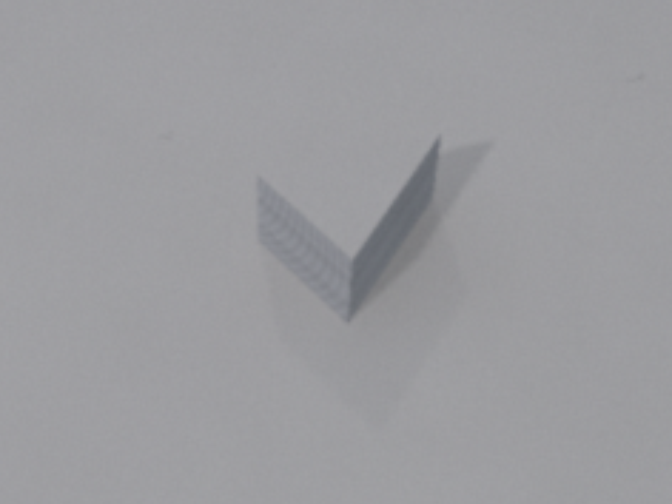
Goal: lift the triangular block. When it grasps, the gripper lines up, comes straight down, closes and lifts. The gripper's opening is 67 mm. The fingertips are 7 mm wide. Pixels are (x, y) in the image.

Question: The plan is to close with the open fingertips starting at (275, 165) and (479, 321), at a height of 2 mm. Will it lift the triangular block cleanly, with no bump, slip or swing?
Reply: Yes.
